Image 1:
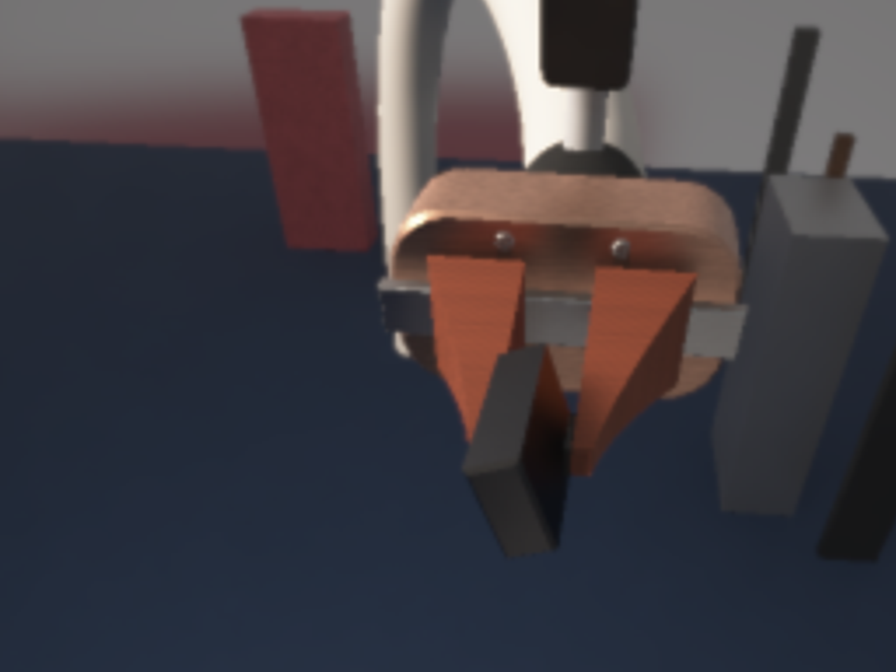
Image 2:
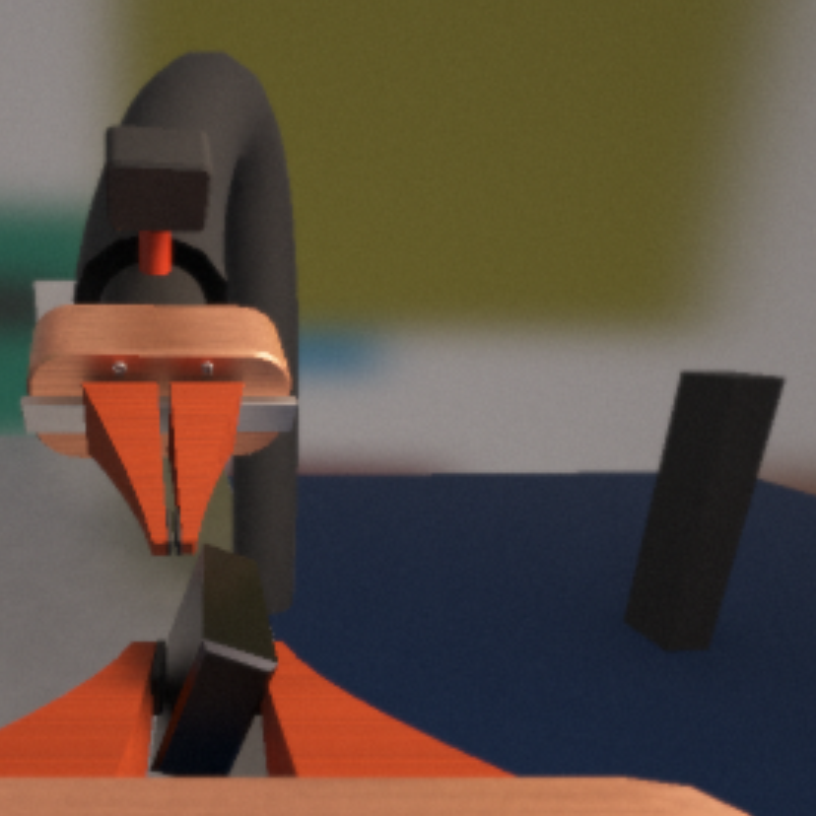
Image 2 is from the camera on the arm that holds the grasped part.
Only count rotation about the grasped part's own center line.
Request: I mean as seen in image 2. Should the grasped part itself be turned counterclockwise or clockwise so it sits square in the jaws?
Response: counterclockwise

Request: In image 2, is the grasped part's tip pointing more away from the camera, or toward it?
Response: away

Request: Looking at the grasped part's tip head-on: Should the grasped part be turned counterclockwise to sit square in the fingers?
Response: no

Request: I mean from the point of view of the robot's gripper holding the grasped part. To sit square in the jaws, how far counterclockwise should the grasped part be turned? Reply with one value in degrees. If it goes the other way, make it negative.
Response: 20

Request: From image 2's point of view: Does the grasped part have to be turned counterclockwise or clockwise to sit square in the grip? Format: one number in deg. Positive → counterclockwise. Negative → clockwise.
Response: 20
